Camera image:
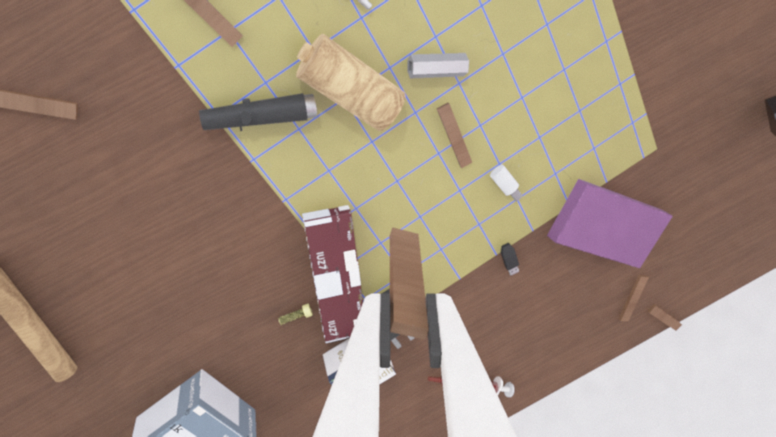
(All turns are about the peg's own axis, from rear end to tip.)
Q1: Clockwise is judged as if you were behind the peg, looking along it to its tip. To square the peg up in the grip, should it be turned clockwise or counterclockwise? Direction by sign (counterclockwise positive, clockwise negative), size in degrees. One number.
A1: 16
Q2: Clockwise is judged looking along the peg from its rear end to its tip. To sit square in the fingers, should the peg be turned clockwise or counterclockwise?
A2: Counterclockwise
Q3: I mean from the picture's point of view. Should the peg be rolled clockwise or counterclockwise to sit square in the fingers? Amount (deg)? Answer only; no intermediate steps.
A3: Counterclockwise, 16 deg
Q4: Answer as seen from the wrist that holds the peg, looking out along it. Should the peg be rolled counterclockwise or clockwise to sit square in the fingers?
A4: Counterclockwise
